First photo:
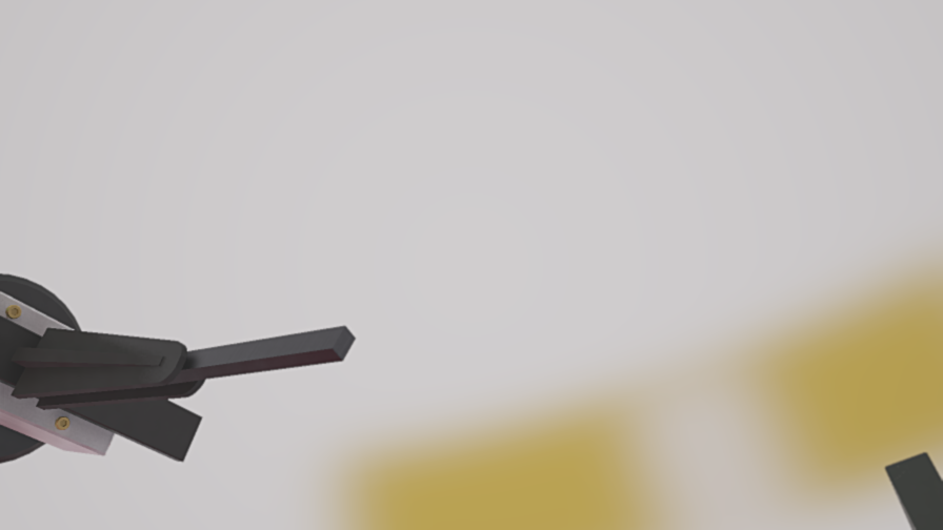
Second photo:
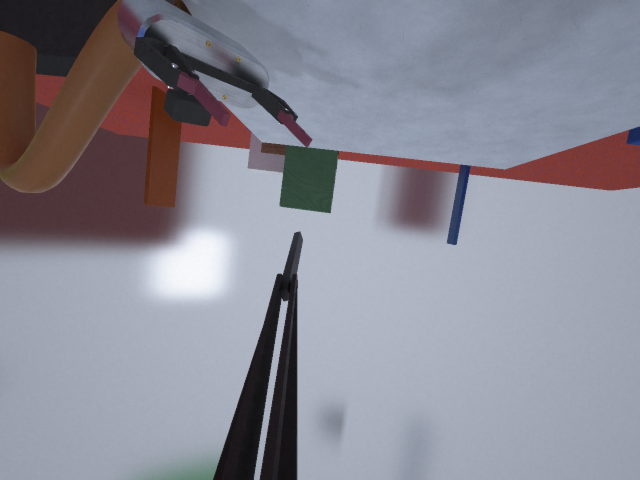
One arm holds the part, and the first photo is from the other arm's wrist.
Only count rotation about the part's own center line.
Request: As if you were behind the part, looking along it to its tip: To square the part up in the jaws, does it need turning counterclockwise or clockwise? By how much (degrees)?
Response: clockwise, 16 deg
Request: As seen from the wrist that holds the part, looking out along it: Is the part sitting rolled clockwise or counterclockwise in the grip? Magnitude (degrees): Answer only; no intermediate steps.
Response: counterclockwise, 16 deg
